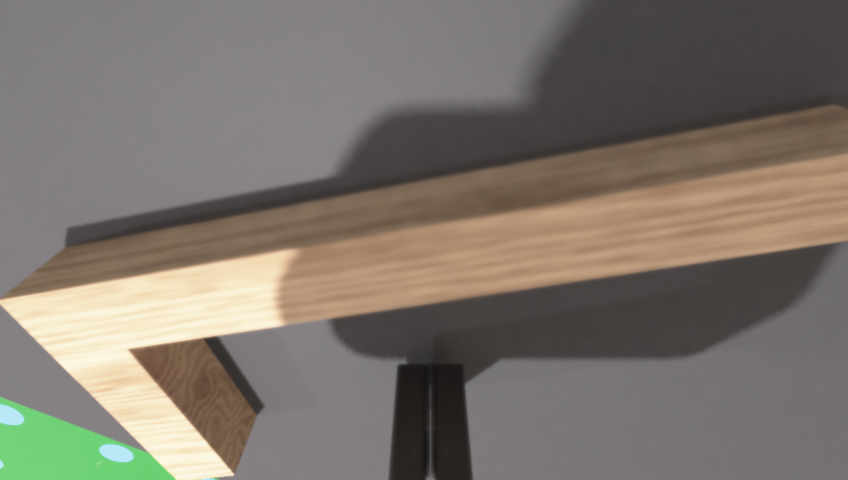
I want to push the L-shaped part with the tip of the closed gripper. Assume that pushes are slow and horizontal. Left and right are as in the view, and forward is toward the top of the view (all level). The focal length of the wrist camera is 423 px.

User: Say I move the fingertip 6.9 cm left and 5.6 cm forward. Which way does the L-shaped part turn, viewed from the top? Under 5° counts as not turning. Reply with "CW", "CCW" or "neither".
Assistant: CW
